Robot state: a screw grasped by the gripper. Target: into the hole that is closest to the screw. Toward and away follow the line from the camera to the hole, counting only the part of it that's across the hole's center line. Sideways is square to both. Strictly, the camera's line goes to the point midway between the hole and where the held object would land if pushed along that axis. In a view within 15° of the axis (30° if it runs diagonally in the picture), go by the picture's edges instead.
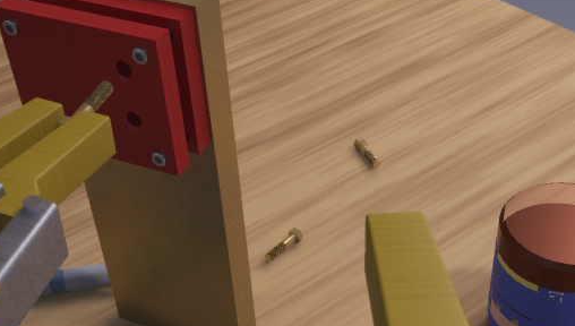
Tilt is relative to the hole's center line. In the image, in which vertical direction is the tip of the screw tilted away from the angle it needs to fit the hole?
Up
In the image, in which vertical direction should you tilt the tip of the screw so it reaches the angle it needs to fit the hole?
Down
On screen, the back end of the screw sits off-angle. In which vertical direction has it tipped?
Down
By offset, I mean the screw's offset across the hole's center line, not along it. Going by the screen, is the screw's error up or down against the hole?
The error is down on the screen.
